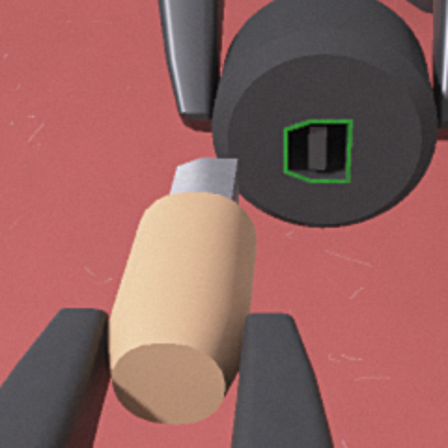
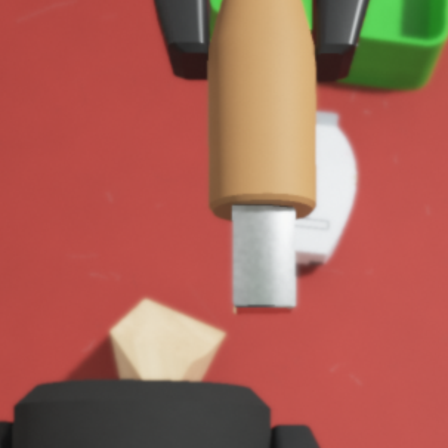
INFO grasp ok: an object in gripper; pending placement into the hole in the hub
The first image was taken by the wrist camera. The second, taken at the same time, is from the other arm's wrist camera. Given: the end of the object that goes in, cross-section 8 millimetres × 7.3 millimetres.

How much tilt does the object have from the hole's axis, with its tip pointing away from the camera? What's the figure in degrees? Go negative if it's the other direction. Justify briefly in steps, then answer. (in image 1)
If it were straight, the object would be seen about 33° from end-on
It's seen about 29° from end-on
Its back end leans 33 - 29 = 4° closer to the camera, so its tip points farther from the camera
Answer: 4
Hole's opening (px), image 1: x=317, y=151
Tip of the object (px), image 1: x=208, y=186
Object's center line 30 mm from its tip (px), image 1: x=178, y=336
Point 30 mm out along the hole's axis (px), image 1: x=314, y=297
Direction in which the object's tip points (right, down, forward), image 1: [0.02, -0.54, 0.84]
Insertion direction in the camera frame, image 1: [0.03, -0.60, 0.80]
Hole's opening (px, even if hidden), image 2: x=154, y=389
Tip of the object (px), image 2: x=263, y=310
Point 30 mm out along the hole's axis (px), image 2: x=157, y=147
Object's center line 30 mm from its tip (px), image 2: x=261, y=64
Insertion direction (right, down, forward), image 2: [0.00, 1.00, -0.09]
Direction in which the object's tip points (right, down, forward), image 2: [0.01, 1.00, -0.01]
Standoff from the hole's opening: 9.6 mm
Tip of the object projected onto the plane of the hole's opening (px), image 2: x=263, y=389
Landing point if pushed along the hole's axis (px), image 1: x=216, y=147
